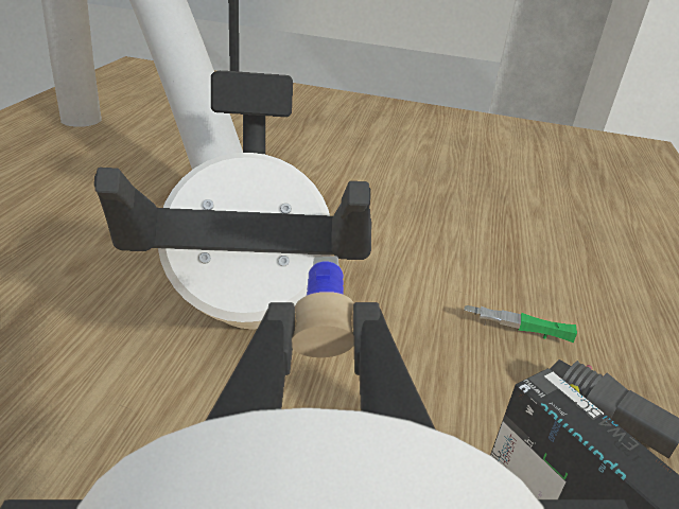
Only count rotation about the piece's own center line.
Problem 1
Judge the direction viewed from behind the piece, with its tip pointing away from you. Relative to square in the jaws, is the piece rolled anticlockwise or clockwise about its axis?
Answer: anticlockwise
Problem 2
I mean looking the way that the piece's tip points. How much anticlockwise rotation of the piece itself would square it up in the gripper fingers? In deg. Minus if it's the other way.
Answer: -5
